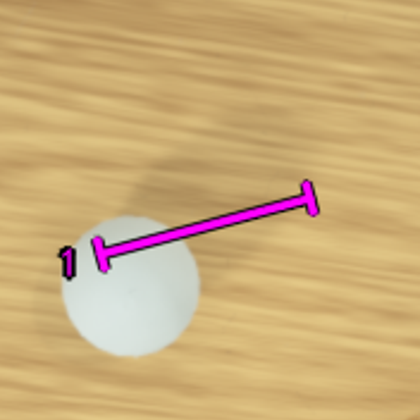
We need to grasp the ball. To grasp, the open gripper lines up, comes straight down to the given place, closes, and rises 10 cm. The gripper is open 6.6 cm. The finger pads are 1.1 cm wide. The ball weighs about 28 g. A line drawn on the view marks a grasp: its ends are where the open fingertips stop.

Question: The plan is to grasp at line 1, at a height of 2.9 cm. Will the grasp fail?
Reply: Yes
